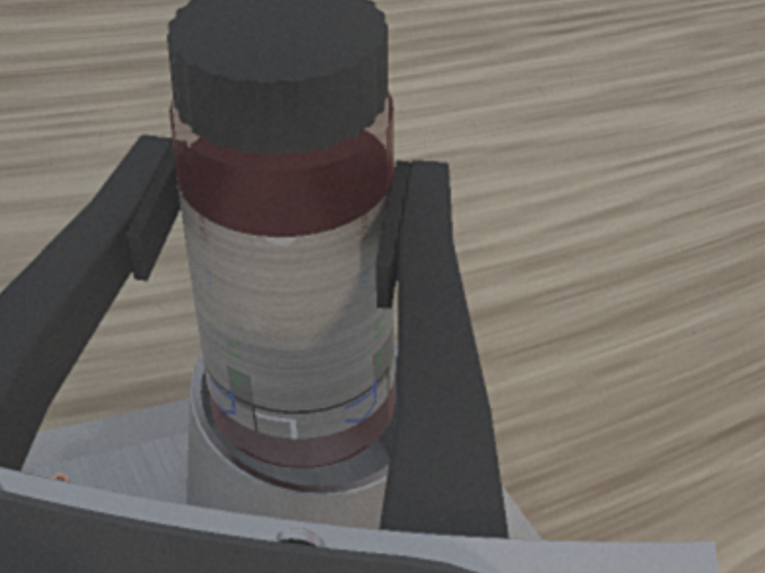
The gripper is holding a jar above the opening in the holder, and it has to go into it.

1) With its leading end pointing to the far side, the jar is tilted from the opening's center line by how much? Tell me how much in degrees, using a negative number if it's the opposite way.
-5.2
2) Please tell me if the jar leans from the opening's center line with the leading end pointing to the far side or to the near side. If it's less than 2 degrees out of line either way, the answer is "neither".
Near side
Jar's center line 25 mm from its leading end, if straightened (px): (317, 325)
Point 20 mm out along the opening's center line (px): (321, 333)
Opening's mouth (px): (310, 395)
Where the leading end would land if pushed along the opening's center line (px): (301, 414)
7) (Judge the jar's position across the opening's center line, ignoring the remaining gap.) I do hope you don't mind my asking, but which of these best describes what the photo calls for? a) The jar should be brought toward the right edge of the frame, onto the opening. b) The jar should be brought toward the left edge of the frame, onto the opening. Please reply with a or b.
a
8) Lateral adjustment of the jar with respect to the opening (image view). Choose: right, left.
Right
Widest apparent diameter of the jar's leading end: 161 px
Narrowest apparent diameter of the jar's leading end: 116 px
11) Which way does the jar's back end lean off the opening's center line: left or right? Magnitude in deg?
9.9 degrees left
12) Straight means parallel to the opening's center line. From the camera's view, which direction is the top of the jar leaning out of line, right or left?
Left
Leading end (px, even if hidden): (303, 405)
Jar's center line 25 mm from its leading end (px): (295, 313)
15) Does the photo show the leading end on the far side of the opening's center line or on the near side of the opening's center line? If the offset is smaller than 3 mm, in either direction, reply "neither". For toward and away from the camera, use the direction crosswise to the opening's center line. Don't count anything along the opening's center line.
Near side
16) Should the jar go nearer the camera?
No
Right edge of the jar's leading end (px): (384, 411)
